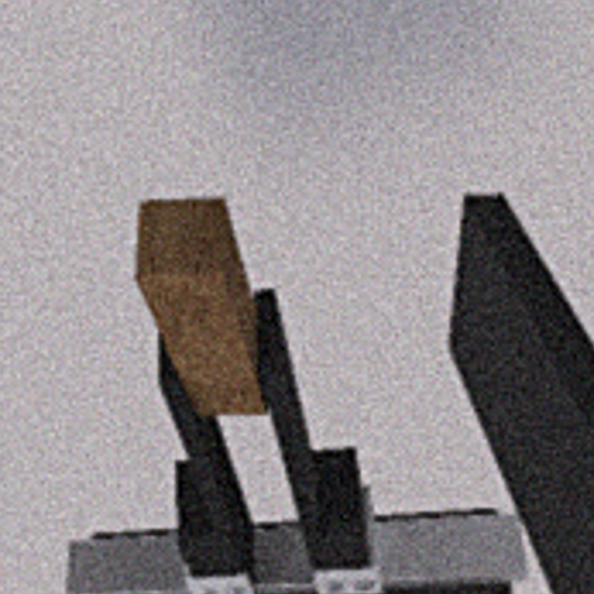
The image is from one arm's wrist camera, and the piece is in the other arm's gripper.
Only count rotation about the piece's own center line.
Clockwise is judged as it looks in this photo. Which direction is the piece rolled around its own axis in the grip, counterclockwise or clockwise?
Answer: clockwise
